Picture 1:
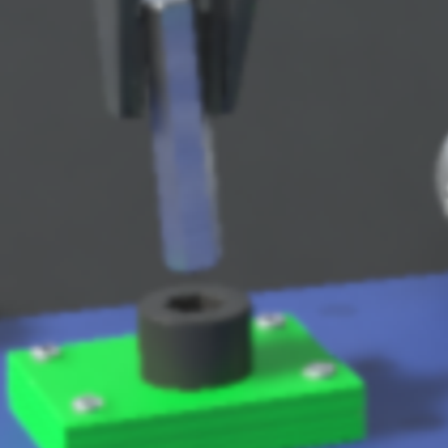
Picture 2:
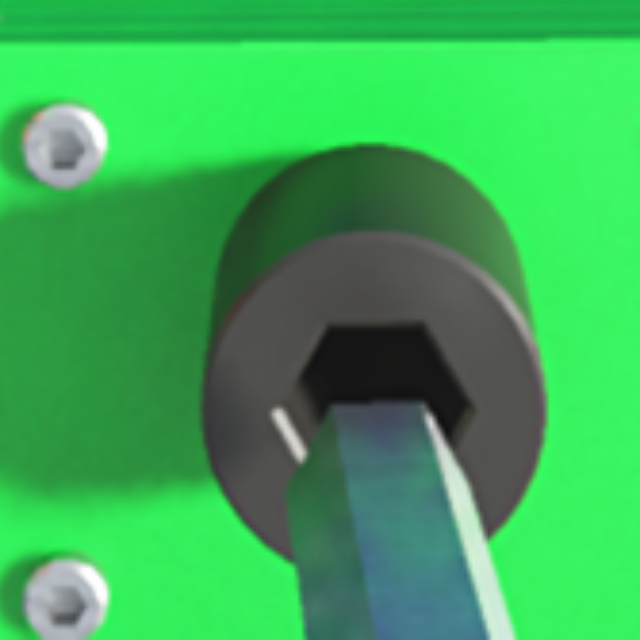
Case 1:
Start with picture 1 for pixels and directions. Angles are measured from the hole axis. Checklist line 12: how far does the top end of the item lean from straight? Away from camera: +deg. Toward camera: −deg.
-6°

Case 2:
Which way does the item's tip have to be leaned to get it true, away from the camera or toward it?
Toward

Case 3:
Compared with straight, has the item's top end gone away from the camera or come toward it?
Toward

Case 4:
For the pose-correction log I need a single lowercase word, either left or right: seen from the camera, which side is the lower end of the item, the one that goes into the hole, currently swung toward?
right

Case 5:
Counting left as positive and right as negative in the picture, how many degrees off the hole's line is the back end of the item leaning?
4°

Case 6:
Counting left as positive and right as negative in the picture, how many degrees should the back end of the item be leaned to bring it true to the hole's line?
-4°
